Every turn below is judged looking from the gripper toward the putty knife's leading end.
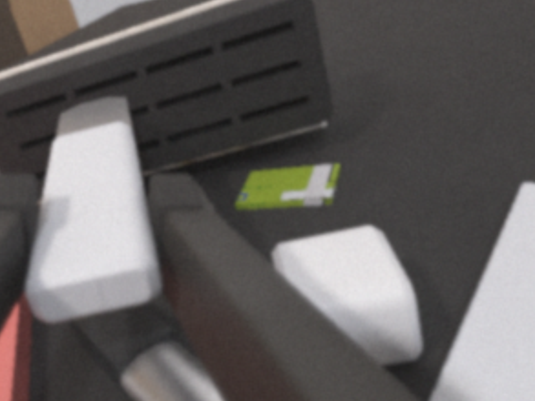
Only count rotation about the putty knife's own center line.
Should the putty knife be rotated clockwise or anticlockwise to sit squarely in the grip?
clockwise
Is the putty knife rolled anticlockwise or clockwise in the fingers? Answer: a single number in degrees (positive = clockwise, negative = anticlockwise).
-15
